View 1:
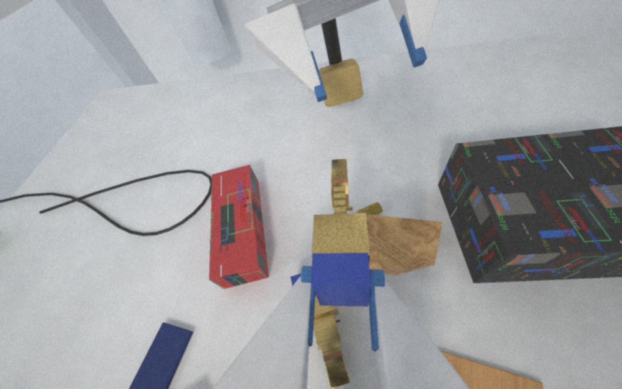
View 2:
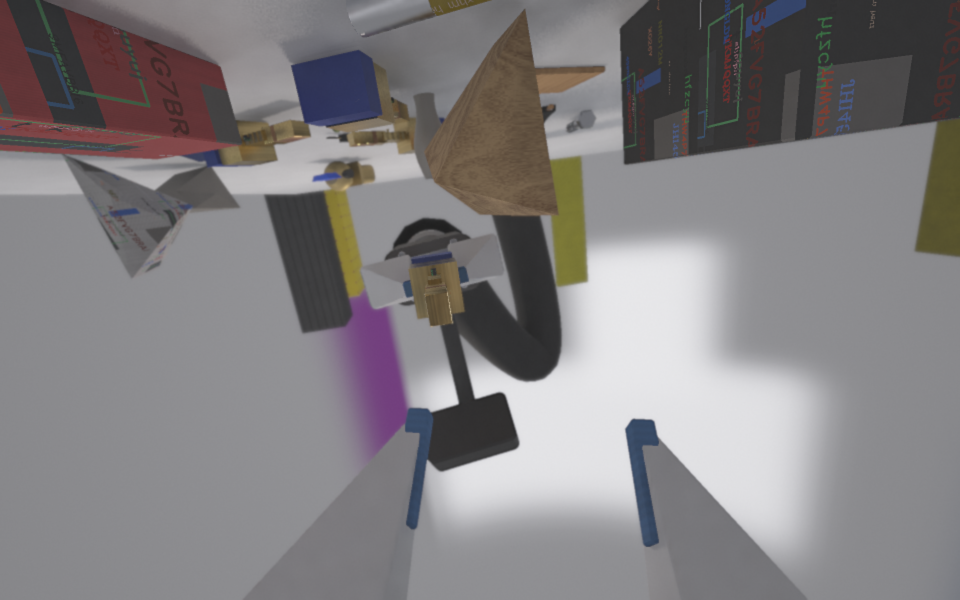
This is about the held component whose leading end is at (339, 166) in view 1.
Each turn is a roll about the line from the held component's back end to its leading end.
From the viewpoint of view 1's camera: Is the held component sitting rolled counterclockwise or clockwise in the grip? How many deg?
Counterclockwise, 5.6°
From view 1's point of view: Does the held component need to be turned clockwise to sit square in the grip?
Yes
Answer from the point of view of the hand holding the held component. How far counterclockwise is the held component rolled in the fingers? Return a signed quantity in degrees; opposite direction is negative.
5.6
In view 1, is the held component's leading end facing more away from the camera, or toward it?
Away
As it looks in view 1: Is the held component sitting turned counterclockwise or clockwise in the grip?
Counterclockwise
